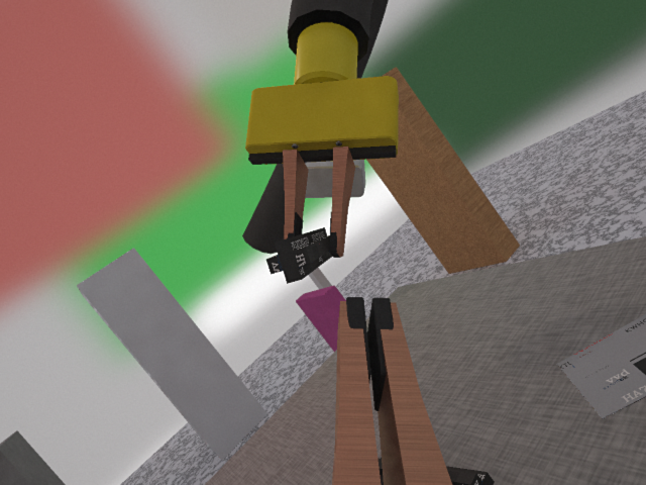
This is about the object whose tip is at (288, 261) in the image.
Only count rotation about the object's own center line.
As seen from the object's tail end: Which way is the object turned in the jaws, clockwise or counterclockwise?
Clockwise
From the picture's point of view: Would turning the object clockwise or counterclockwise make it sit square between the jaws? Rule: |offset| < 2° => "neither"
Clockwise
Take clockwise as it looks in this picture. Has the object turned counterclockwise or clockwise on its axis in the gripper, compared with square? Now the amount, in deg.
Counterclockwise, 16°
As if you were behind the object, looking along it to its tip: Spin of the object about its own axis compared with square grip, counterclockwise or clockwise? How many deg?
Clockwise, 16°
